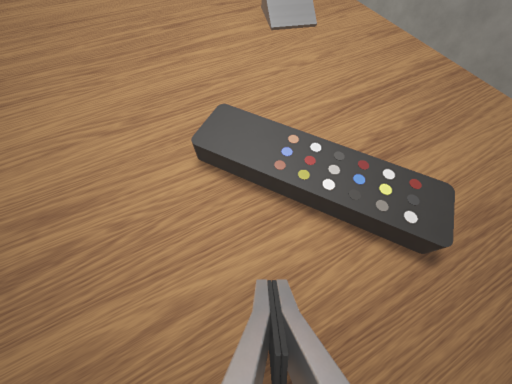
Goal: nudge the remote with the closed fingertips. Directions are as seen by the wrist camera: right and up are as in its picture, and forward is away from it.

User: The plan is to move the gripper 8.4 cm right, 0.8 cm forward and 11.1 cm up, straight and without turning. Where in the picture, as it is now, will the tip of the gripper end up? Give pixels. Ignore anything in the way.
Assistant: (427, 83)

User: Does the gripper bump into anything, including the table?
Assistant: No.
